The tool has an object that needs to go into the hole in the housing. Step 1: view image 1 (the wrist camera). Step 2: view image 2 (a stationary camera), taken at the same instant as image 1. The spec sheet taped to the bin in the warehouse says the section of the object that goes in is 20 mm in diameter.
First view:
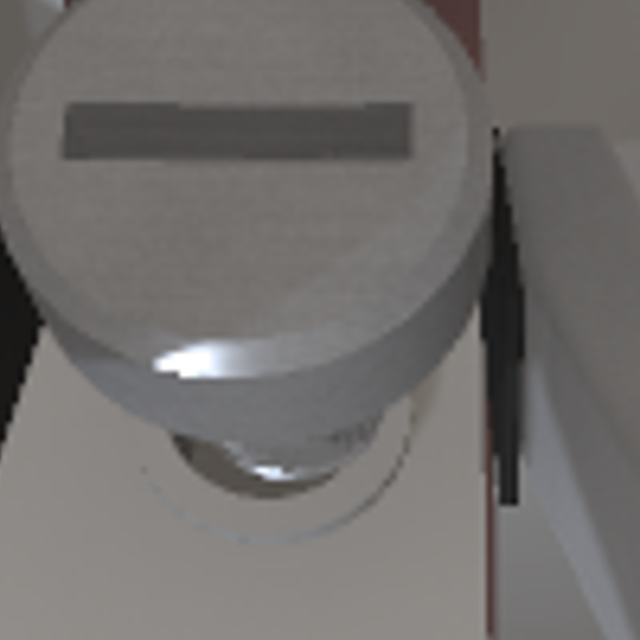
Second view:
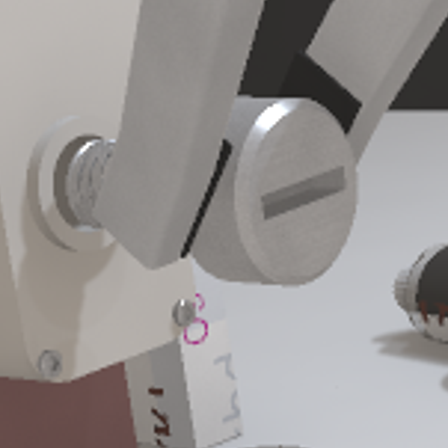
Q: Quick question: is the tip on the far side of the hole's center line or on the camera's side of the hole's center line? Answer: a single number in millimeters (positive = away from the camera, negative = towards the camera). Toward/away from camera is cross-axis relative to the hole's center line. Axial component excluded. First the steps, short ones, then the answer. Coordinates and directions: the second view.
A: The second view: tip at [96, 183], hole at [89, 183]
The first view: tip at [292, 395], hole at [267, 404]
Let g be the gap along the axis, d the offset away from the second view's camera, and s the offset downward in the second view
s ≈ 0.0 mm
In the second view it looks 1.6 mm out along the axis: 0.68 g + 0.73 d = 1.6
In the first view it looks 2.7 mm across the axis (right is positive): -0.91 d + 0.42 s = 2.7
Solving: g = 5.5 mm, d = -3.0 mm
Final answer: -3.0
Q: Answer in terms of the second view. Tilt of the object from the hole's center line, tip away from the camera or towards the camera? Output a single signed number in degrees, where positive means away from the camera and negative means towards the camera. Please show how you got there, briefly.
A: If it were straight, the object would be seen about 43° from end-on
It's seen about 45° from end-on
Its tail end leans 45 - 43 = 2° away from the camera, so its tip points towards the camera
Final answer: -2
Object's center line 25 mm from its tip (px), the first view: [273, 305]
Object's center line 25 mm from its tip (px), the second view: [180, 187]
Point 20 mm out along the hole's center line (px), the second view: [152, 185]
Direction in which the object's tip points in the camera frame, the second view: [-0.73, -0.08, 0.68]
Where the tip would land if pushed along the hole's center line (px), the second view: [79, 183]
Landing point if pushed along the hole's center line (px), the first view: [294, 411]
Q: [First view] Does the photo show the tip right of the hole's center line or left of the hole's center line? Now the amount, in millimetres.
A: 2.7 mm right
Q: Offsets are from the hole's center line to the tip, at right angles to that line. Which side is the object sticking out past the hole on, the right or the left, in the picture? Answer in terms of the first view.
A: right
